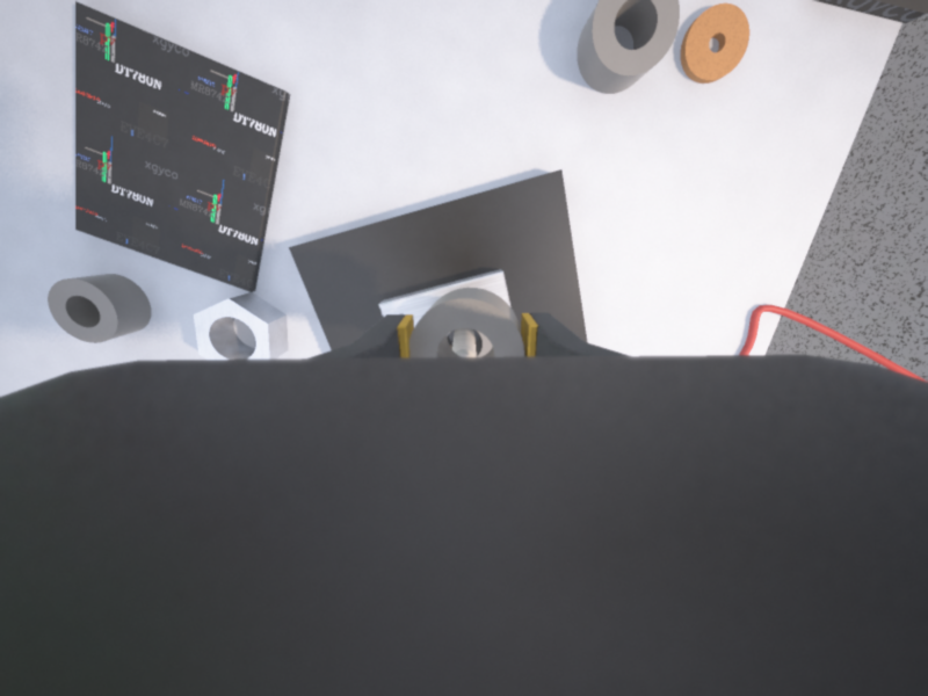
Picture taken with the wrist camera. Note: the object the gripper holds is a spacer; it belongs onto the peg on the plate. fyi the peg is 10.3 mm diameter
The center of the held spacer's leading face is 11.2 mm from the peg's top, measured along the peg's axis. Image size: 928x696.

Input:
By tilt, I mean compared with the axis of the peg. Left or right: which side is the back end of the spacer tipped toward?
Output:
Left
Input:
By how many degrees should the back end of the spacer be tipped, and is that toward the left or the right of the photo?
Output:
5°, toward the right.
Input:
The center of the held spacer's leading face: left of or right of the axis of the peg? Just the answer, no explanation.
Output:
Right
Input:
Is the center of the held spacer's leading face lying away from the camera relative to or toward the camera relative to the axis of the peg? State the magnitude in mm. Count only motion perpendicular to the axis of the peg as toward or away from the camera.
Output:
Toward, 14.5 mm
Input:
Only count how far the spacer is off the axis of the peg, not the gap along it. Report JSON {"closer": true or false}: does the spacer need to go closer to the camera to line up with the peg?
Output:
{"closer": false}
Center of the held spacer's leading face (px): (470, 336)
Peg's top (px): (463, 362)
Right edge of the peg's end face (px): (473, 362)
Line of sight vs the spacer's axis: 17°
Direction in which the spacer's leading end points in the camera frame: [0.10, -0.32, 0.94]
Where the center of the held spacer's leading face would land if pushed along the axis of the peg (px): (470, 327)
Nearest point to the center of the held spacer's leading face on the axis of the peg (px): (463, 373)
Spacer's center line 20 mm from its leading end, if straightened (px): (471, 355)
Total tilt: 5°
